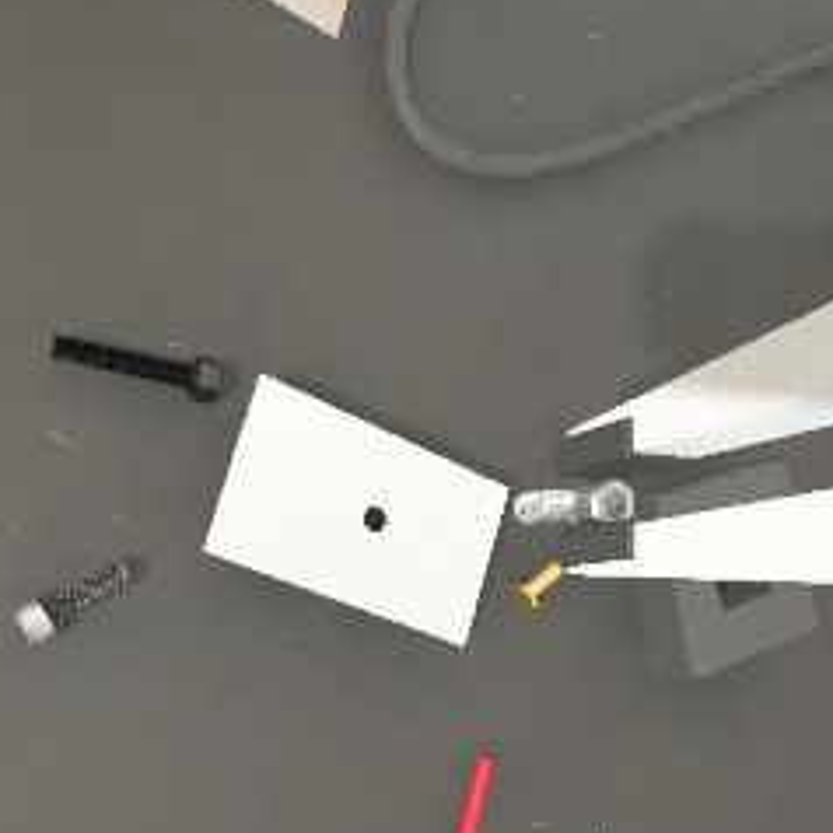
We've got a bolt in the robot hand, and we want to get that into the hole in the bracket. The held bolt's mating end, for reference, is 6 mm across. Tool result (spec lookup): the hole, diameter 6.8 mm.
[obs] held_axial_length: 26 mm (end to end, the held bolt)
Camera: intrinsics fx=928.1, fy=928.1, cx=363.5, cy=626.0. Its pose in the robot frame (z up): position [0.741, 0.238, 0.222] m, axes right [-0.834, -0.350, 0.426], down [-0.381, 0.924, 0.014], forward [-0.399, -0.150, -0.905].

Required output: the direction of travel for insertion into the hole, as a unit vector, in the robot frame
[0.00, 0.00, -1.00]
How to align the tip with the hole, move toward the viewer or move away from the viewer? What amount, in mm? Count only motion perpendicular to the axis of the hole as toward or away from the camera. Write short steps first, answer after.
Tip at (526, 507), hole at (375, 518)
Gap along the axis ≈ 57.7 mm
Pushed straight in, it lands at (391, 530)
Its miss has a component of 13.4 px away from the viewer
Scale that way ≈ 3.58 px/mm
Offset = 13.4 / 3.58 = 3.7 mm
Answer: toward, 3.7 mm
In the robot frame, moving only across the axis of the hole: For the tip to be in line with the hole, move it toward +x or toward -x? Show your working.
Move toward the bottom of the picture ≈ -3.6 mm, along [-0.57, 0.82, 0.00]
Move away from the viewer ≈ -3.7 mm, along [-0.82, -0.57, 0.00]
x: -3.6 × -0.57 + -3.7 × -0.82 = 5.1 mm
Answer: +x
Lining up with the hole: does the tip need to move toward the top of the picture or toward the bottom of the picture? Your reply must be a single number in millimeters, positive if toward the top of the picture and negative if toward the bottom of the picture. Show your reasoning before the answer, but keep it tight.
Tip at (526, 507), hole at (375, 518)
Gap along the axis ≈ 57.7 mm
Pushed straight in, it lands at (391, 530)
Its miss has a component of 14.5 px toward the bottom of the picture
Scale that way ≈ 4.03 px/mm
Offset = 14.5 / 4.03 = 3.6 mm
Answer: +3.6
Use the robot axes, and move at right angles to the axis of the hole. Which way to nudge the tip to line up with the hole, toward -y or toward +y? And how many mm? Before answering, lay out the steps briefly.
Move toward the bottom of the picture ≈ -3.6 mm, along [-0.57, 0.82, 0.00]
Move away from the viewer ≈ -3.7 mm, along [-0.82, -0.57, 0.00]
y: -3.6 × 0.82 + -3.7 × -0.57 = -0.8 mm
Answer: -y, 0.8 mm
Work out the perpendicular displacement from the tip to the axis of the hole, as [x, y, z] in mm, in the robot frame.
[5.1, -0.8, 0.0]
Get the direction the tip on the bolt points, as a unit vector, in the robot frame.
[0.04, -0.07, -1.00]
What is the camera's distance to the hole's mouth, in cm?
23.2 cm
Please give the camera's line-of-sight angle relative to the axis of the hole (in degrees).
27°
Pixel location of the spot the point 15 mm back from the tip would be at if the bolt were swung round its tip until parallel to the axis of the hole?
(574, 498)
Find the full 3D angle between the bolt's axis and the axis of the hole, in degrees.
5°
